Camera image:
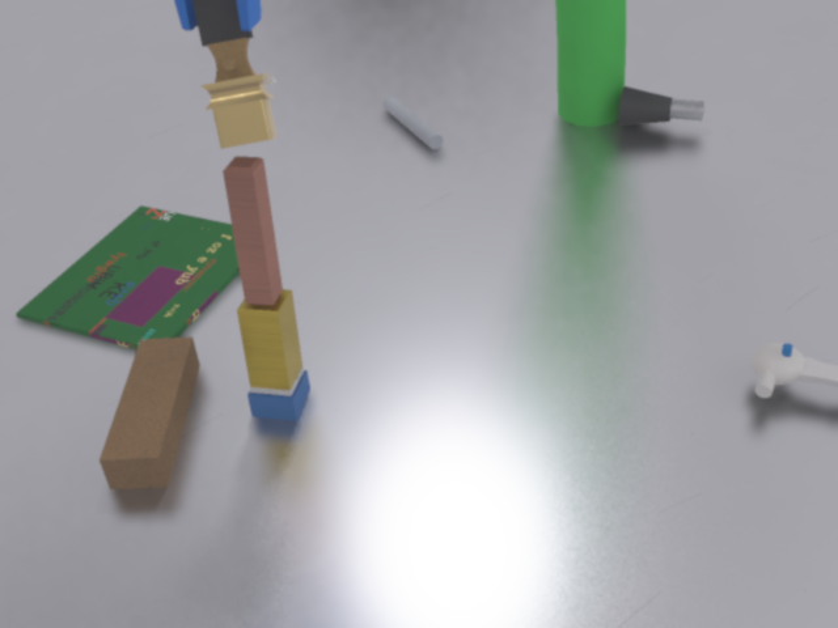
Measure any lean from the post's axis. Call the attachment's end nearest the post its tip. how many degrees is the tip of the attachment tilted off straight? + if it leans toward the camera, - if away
+21.5°
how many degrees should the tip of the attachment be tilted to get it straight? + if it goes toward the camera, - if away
-21.5°
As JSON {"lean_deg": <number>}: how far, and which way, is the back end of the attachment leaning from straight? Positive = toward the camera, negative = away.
{"lean_deg": -21.5}
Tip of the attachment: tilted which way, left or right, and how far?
3.3° to the right
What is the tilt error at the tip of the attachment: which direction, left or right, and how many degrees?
Right, 3.3°
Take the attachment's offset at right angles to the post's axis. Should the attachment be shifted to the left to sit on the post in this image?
Yes
